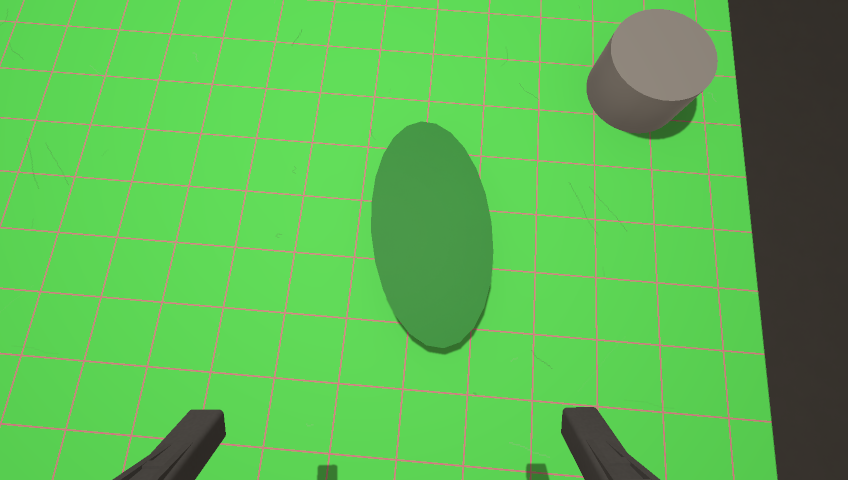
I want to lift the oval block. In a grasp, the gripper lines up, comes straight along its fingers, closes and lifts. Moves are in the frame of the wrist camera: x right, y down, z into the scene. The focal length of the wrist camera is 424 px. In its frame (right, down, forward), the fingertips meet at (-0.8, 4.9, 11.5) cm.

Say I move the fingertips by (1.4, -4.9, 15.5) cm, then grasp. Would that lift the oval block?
Yes
